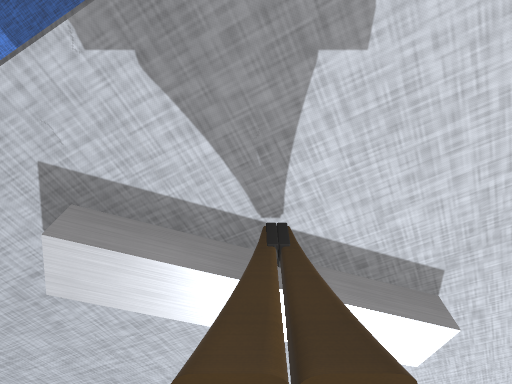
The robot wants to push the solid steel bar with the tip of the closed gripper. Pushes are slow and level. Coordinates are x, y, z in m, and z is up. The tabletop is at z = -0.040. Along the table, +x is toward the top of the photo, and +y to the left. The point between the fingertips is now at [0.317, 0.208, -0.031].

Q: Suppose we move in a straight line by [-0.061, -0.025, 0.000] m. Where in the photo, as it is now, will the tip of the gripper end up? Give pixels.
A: [312, 310]

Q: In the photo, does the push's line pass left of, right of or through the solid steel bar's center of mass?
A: Right of it

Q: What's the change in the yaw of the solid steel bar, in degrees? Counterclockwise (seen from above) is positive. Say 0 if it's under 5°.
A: -15
